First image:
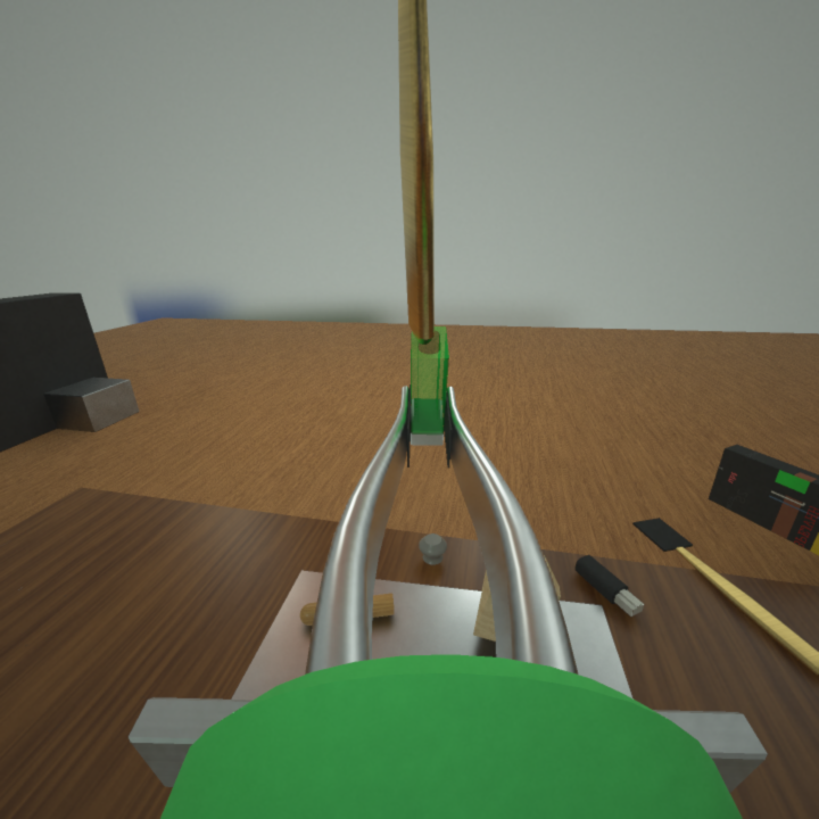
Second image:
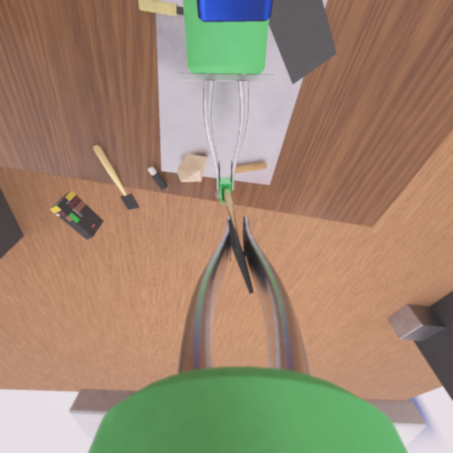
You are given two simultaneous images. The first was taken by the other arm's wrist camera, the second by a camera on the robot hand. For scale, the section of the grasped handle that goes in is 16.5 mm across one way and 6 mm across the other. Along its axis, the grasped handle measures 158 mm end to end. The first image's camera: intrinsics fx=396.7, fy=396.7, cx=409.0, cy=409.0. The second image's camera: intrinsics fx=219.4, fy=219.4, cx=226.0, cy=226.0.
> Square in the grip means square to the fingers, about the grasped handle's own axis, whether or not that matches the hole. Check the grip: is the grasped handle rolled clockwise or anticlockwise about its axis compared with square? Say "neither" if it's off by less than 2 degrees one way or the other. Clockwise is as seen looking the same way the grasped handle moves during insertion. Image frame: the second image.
anticlockwise
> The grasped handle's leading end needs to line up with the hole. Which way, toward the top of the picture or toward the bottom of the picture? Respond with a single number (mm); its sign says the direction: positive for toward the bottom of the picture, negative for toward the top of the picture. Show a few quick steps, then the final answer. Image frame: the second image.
Leading end at [227, 194], hole at [225, 194]
Gap along the axis ≈ 1.4 mm
Pushed straight in, it lands at [227, 193]
Its miss has a component of 0.3 px toward the top of the picture
Scale that way ≈ 0.83 px/mm
Offset = 0.3 / 0.83 = 0.4 mm
Answer: 0.4
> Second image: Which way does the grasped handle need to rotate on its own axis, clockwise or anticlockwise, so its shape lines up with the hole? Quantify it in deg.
20 degrees clockwise
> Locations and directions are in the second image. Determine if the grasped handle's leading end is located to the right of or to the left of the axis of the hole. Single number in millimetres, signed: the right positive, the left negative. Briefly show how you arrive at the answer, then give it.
Leading end at [227, 194], hole at [225, 194]
Gap along the axis ≈ 1.4 mm
Pushed straight in, it lands at [227, 193]
Its miss has a component of 2.6 px to the right
Scale that way ≈ 0.85 px/mm
Offset = 2.6 / 0.85 = 3.1 mm
Answer: 3.1
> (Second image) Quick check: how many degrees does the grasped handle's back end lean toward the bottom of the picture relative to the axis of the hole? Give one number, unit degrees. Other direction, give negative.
0
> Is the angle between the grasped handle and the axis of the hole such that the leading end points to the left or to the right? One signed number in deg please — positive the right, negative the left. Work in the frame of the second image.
-2
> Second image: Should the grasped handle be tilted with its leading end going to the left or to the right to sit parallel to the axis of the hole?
right
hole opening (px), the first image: [429, 341]
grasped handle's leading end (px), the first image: [421, 338]
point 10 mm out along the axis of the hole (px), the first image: [430, 316]
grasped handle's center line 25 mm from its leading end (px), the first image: [419, 272]
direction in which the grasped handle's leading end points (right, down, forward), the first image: [0.04, 0.77, 0.63]
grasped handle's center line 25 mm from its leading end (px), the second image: [229, 200]
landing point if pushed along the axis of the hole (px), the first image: [421, 341]
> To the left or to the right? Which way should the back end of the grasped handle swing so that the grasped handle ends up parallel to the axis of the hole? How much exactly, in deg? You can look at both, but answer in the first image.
2 degrees right
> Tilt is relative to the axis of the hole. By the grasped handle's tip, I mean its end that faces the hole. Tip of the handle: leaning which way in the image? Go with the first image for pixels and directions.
Right
